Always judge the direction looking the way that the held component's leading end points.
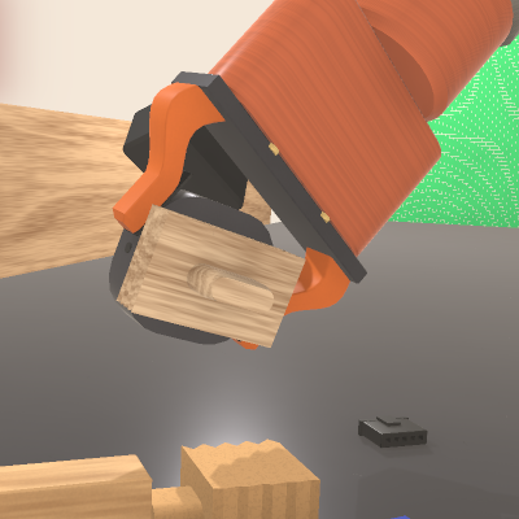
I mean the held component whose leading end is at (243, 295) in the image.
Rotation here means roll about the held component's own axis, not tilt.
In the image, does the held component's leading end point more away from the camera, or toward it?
Toward
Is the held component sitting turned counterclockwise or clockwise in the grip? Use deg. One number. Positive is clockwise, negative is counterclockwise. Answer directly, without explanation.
25
